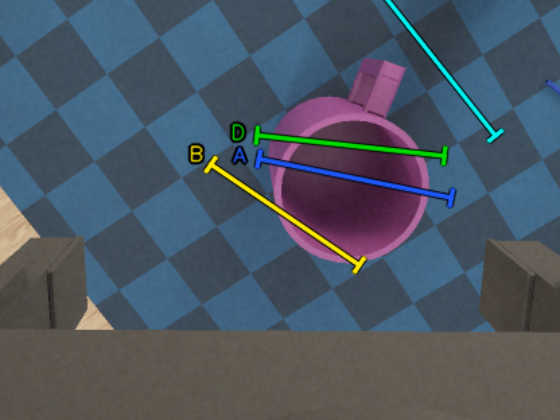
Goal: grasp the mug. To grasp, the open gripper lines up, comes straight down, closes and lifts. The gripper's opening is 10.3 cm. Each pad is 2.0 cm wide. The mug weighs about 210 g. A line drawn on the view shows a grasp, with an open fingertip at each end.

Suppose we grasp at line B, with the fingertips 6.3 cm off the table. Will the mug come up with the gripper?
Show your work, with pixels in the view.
Open fingertips: (211, 164) and (359, 265)
Way in: clear.
The fingers overlap it by 2.3 cm from their tips.
They only catch its edge, so the first finger pushes it aside.
Answer: No.
